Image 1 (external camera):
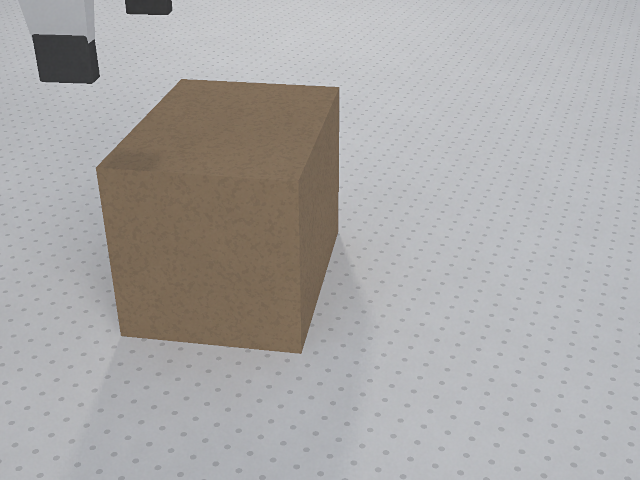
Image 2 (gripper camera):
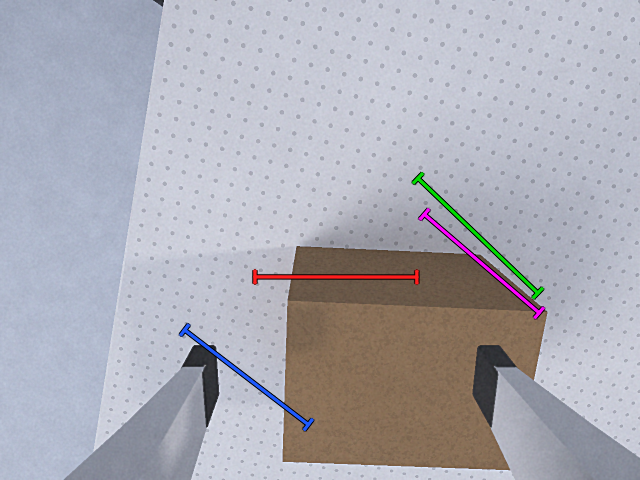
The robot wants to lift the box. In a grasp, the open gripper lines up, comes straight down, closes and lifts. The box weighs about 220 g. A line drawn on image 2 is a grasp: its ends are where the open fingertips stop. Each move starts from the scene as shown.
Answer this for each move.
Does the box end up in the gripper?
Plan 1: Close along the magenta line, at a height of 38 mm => No
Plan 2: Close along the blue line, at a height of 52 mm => No
